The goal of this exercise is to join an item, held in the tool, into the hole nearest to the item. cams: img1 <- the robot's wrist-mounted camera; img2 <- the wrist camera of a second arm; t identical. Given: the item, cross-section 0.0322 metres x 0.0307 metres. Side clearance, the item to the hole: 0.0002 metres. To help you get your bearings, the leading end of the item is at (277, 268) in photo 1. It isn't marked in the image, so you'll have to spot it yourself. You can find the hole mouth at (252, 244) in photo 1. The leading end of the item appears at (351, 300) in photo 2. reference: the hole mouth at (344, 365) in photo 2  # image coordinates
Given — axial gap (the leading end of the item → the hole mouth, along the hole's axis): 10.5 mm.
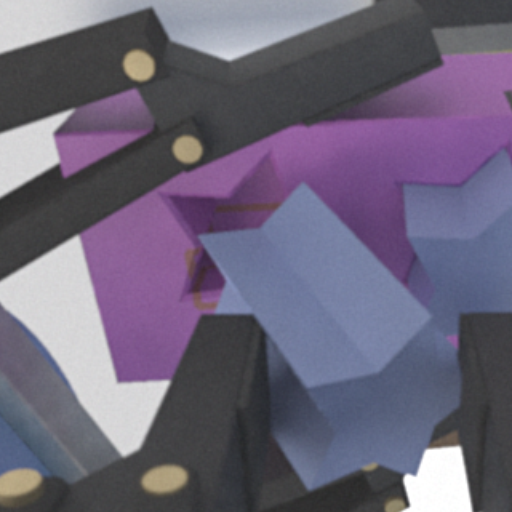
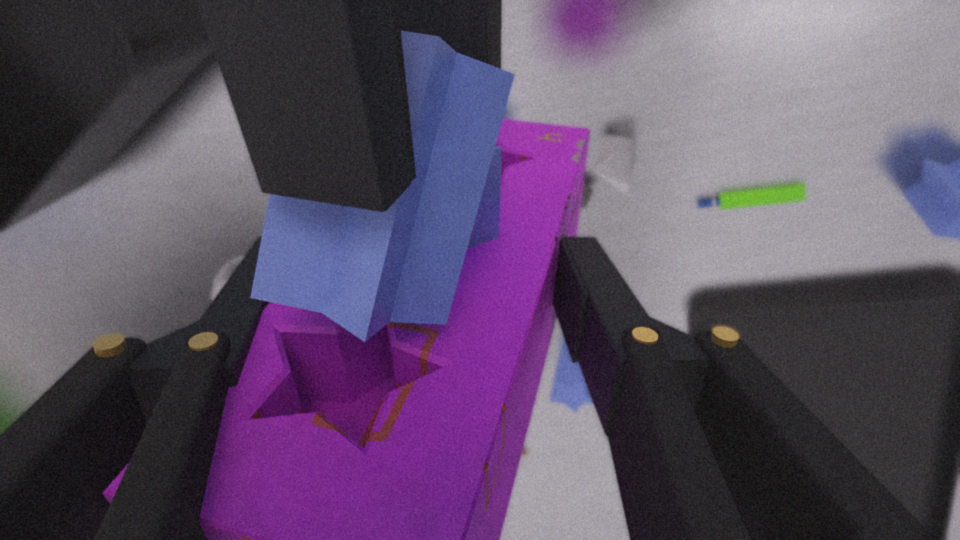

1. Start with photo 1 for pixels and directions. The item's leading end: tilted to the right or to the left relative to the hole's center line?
left
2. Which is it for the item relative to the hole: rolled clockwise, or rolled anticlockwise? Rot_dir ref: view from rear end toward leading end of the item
clockwise
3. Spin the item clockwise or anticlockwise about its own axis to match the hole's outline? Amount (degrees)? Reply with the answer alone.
anticlockwise, 4 deg
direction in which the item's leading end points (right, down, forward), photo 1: [-0.52, -0.57, 0.64]
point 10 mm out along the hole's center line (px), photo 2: (335, 324)
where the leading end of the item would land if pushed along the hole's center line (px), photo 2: (358, 344)
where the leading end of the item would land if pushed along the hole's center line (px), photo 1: (282, 243)
